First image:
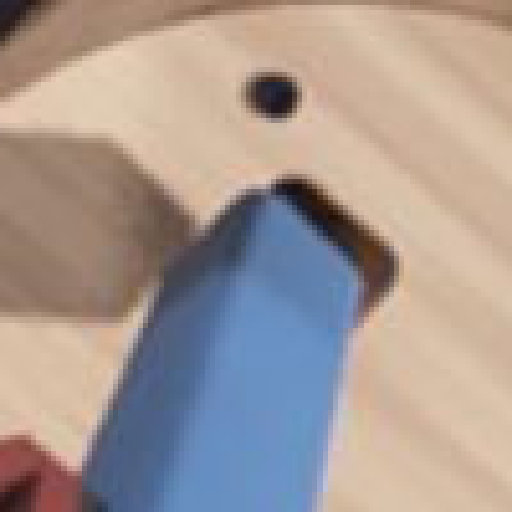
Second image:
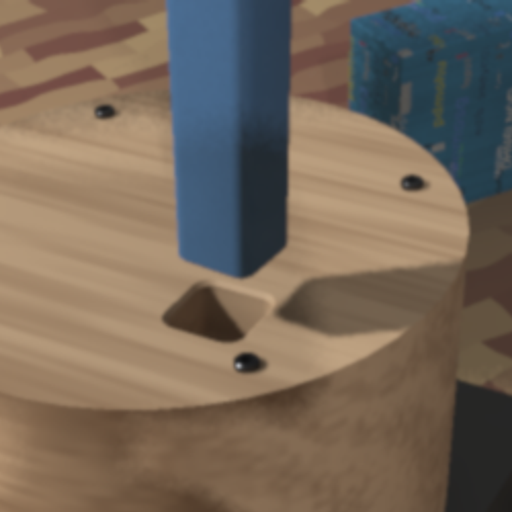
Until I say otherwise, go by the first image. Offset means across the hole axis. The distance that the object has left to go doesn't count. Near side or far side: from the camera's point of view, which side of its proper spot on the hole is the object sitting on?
Near side
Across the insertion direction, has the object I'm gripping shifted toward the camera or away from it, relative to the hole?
It has shifted toward the camera.
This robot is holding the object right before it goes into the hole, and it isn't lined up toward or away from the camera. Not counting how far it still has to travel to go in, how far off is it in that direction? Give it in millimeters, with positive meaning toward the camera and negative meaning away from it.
+2 mm
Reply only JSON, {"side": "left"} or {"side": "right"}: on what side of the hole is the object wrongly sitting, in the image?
{"side": "left"}
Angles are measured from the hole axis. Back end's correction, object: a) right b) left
a
